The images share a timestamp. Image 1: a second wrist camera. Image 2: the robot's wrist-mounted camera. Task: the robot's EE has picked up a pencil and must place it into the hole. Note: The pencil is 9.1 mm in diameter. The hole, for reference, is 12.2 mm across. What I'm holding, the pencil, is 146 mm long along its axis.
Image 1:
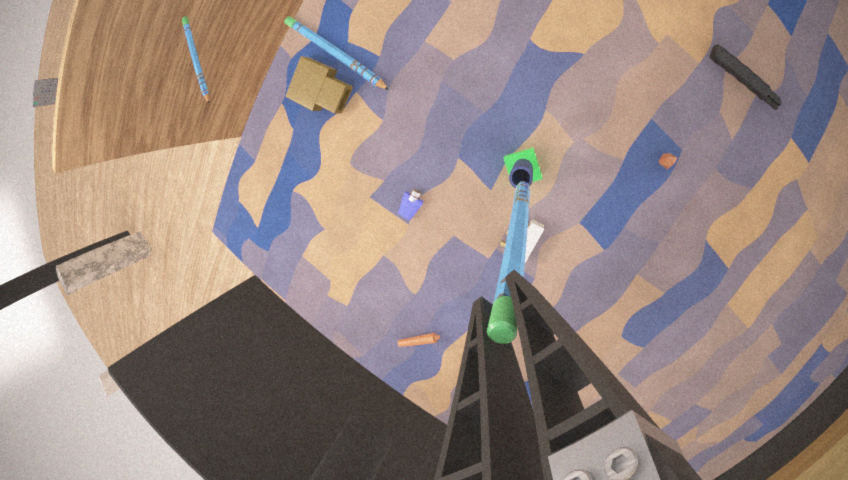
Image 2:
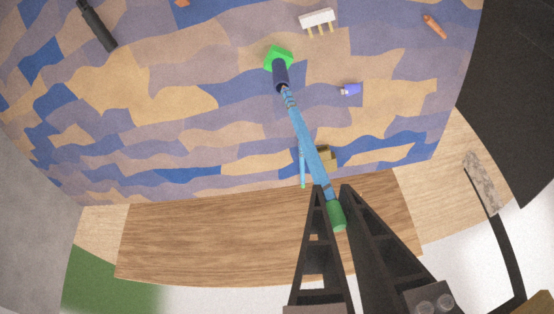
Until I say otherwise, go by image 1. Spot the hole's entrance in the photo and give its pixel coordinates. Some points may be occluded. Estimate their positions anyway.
(520, 178)

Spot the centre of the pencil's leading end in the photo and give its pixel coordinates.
(523, 182)

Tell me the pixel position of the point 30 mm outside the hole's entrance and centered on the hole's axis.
(519, 186)

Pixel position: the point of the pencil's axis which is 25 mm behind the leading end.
(522, 194)

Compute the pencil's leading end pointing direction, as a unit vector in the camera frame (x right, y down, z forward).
[0.29, -0.42, 0.86]

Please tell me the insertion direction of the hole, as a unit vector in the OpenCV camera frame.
[0.29, -0.29, 0.91]

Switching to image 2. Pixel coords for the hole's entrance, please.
(282, 88)

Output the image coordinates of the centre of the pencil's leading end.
(282, 85)

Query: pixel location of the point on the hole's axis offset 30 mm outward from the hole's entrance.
(285, 107)

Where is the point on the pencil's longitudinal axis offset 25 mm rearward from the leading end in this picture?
(288, 98)

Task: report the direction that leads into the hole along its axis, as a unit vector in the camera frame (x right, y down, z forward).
[-0.07, -0.74, 0.67]

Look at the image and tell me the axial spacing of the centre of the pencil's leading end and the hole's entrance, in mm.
0.2

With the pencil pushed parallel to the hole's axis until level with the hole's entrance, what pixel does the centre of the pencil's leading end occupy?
(282, 85)

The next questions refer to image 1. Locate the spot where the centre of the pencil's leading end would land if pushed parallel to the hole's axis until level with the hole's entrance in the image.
(523, 182)

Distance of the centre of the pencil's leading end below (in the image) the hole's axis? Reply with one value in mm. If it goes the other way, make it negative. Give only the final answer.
+2.5

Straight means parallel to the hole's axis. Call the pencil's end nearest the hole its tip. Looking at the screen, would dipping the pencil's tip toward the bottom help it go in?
Yes
